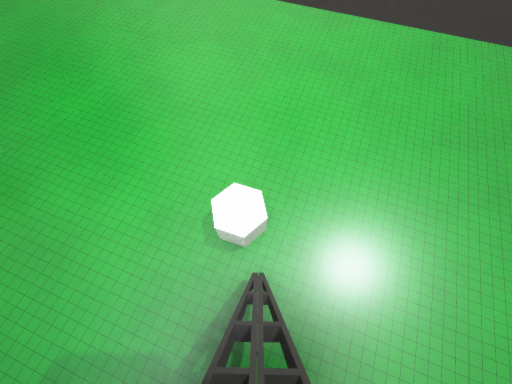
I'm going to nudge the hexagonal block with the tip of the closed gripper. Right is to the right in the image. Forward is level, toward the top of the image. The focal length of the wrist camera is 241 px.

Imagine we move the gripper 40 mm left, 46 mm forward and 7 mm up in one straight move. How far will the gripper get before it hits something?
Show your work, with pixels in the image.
Path of the gripper's tip: (258, 275) to (204, 210)
Height above the table: 17 mm to 23 mm
After 34 mm, a finger hits the hexagonal block at (232, 235).
Answer: About 34 mm
